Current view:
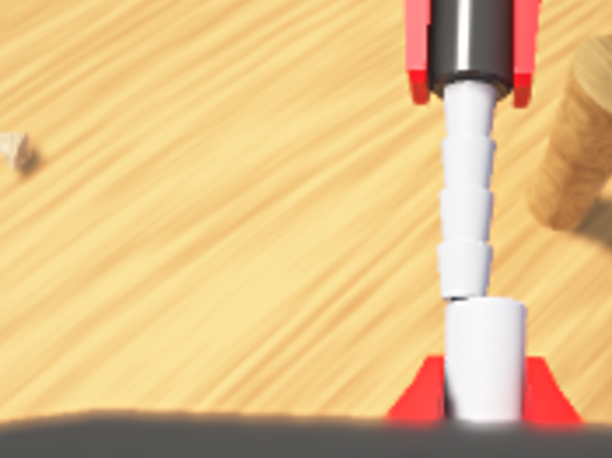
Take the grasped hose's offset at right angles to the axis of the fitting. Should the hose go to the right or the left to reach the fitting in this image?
The left

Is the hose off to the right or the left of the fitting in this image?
The right
